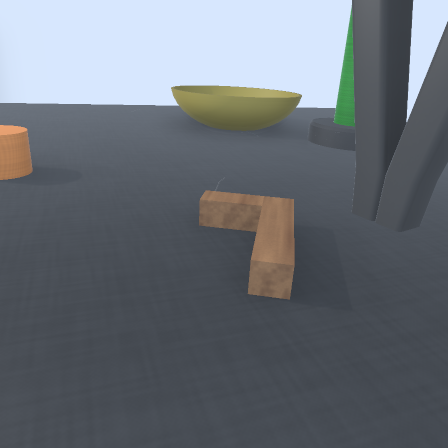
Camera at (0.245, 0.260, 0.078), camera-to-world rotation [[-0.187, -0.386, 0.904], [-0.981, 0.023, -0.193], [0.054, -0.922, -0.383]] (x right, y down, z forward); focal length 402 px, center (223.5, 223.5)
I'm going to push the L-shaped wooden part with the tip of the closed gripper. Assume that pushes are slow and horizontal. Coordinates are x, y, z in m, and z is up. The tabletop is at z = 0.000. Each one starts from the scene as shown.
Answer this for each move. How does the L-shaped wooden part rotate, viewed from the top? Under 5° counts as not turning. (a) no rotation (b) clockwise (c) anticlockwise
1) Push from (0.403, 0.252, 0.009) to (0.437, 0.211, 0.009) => b
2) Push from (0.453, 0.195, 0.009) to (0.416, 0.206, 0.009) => a
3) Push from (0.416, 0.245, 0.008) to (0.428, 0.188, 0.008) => b
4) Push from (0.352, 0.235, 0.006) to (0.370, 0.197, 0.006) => c
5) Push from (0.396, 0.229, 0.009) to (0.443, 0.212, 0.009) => b
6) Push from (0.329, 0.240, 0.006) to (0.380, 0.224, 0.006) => a
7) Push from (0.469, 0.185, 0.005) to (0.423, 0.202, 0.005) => a
